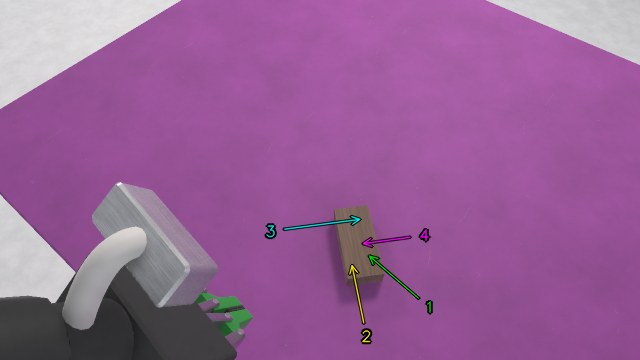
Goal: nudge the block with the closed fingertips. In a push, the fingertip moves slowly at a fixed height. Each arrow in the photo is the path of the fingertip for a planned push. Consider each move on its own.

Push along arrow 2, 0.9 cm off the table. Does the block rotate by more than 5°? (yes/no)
yes

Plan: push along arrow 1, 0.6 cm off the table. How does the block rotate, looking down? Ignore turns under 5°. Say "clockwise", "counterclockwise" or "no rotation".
clockwise

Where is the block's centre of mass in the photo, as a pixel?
[357, 244]
